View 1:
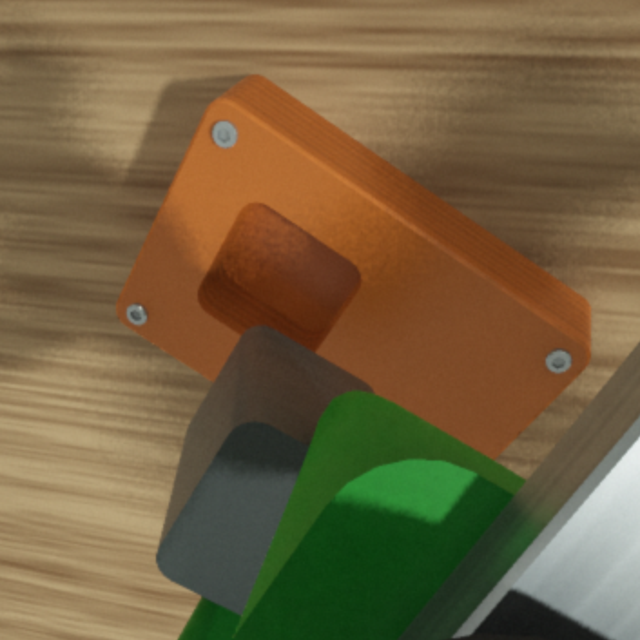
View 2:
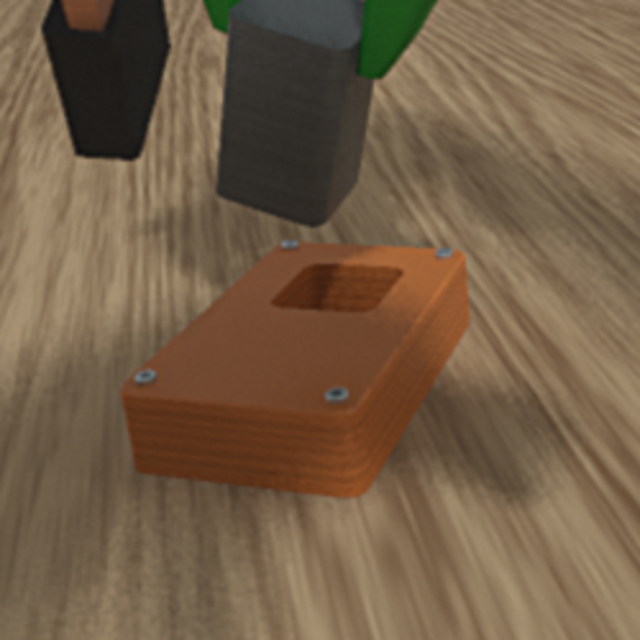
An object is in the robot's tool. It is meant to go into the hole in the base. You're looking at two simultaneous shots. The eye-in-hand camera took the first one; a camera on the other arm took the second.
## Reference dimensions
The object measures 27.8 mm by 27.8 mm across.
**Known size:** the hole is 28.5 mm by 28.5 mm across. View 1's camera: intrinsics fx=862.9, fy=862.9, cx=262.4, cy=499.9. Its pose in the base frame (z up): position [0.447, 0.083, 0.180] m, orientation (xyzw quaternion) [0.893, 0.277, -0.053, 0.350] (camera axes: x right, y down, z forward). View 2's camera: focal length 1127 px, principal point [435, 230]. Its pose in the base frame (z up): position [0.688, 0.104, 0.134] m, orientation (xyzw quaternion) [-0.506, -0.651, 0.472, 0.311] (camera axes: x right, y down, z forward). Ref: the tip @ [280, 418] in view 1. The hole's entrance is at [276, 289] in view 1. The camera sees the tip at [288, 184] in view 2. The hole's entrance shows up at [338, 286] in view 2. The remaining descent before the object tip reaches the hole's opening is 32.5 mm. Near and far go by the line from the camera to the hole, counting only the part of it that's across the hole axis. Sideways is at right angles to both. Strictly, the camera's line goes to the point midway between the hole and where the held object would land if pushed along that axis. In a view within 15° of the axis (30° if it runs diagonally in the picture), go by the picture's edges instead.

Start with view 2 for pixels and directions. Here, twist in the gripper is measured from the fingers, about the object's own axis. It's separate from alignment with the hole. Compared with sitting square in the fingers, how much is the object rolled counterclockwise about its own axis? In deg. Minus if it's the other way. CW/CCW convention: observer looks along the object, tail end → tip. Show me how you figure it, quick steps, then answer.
Across its tip, its midline runs from [235, 167] to [342, 202]
Square in the fingers, that would run from [235, 167] to [342, 202]
So it's rolled about 0°
Answer: 0

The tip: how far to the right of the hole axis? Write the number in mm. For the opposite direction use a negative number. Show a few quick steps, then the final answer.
Tip at [288, 184], hole at [338, 286]
Gap along the axis ≈ 32.5 mm
Pushed straight in, it lands at [304, 308]
Its miss has a component of 36.4 px left
Scale that way ≈ 3.97 px/mm
Offset = 36.4 / 3.97 = 9.2 mm
Answer: -9.2

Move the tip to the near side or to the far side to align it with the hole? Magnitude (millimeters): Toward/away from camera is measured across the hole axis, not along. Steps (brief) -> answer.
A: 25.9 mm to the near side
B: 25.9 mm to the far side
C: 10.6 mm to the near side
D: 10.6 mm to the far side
View 2: tip at [288, 184], hole at [338, 286]
View 1: tip at [280, 418], hole at [276, 289]
Let g be the gap along the axis, d the offset away from view 2's camera, and s the offset to the right in view 2
s ≈ -9.2 mm
In view 2 it looks 25.5 mm out along the axis: 0.92 g + 0.4 d + 0.01 s = 25.5
In view 1 it looks 13.7 mm across the axis (right is positive): -0.89 d - 0.46 s = 13.7
Solving: g = 32.4 mm, d = -10.6 mm
Answer: D

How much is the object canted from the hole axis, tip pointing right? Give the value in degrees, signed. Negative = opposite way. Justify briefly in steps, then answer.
Tip at [288, 184]
30 mm back along its center line: [302, 72]
If it were straight, that would be at [272, 60]
The difference has a component of 28.1 px right
At about 4.45 px/mm, that's 28.1 / 4.45 = 6.3 mm
Its tail end leans asin(6.3 / 30) = 12° that way, so its tip points left
Answer: -12

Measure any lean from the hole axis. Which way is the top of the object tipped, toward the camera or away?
toward

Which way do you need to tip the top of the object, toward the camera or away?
away
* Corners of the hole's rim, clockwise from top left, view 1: [249, 193], [370, 274], [300, 374], [190, 302]
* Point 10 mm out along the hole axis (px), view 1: [262, 309]
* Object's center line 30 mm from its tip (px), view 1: [280, 491]
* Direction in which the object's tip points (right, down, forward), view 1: [0.02, -0.46, 0.89]
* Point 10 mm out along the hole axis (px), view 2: [334, 251]
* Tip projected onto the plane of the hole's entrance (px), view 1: [321, 338]
